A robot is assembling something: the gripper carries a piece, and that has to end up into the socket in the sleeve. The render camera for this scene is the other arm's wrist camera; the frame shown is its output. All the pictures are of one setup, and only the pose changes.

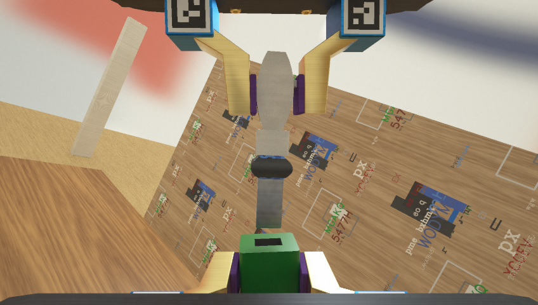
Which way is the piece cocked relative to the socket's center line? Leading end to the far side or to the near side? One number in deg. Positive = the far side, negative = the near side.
0

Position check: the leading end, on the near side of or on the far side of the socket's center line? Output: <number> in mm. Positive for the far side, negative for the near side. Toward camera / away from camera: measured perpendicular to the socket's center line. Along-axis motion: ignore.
0.2
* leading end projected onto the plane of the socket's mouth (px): [268, 241]
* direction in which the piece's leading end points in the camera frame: [-0.05, 1.00, 0.08]
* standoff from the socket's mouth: 7.0 mm

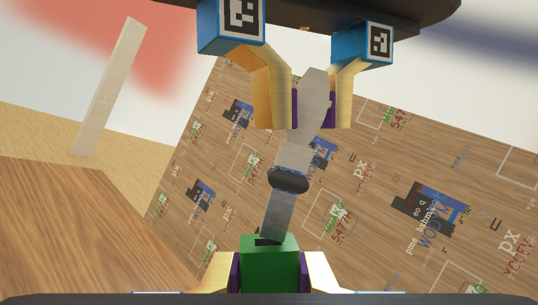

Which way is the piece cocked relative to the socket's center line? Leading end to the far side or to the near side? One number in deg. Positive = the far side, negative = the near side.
-1

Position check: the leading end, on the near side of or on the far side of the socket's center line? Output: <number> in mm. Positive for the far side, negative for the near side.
-1.1
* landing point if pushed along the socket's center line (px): [271, 242]
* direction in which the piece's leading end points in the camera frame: [-0.26, 0.96, 0.06]
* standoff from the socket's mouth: 2.6 mm

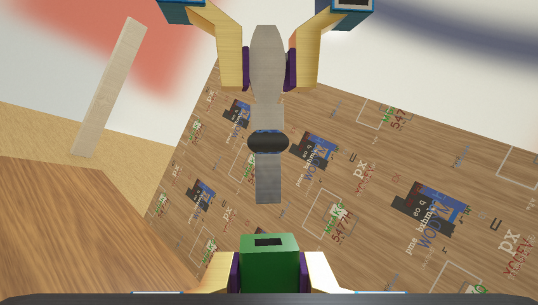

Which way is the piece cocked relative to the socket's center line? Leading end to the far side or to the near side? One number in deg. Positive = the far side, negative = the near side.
0

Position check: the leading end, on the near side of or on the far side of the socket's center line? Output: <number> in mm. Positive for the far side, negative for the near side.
0.0
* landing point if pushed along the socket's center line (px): [268, 241]
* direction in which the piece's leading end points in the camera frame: [0.01, 1.00, 0.07]
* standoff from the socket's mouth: 17.3 mm

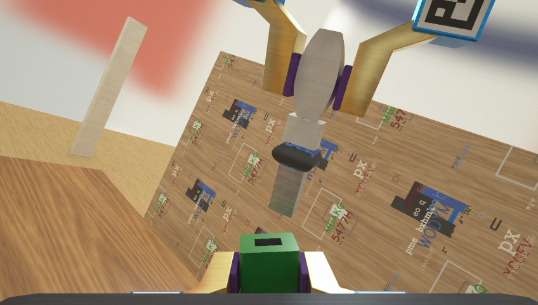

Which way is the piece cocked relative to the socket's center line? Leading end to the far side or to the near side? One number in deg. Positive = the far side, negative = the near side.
15

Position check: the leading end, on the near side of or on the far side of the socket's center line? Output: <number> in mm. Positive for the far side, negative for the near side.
0.4
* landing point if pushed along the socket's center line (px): [282, 241]
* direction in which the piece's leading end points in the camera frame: [-0.22, 0.92, 0.32]
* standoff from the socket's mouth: 13.7 mm
